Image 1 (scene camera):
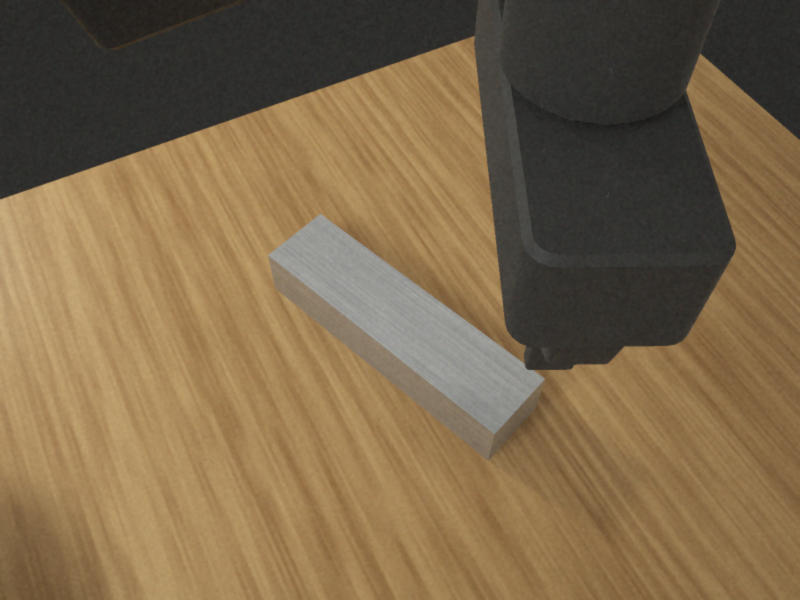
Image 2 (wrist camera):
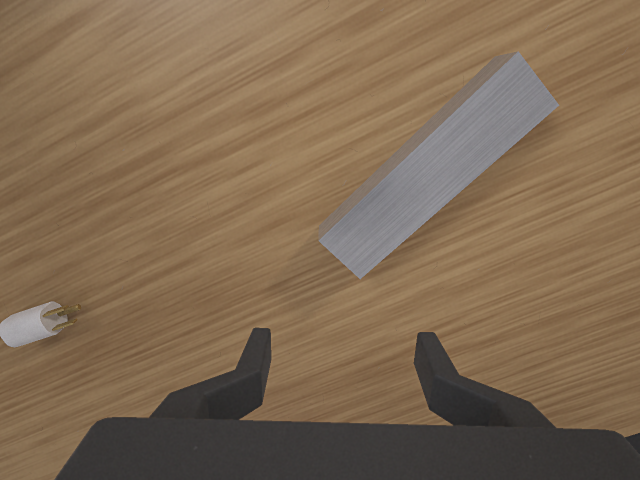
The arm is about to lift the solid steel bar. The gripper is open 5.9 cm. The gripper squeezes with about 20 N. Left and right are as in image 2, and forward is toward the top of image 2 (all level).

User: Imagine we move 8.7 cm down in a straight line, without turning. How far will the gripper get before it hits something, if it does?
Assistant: All the way
